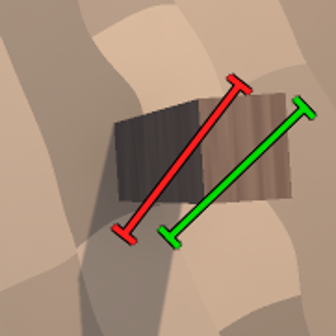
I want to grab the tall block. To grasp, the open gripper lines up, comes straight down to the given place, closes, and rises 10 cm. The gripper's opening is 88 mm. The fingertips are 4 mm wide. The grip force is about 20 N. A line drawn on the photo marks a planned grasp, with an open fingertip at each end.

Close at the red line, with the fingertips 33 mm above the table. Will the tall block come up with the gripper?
Yes.
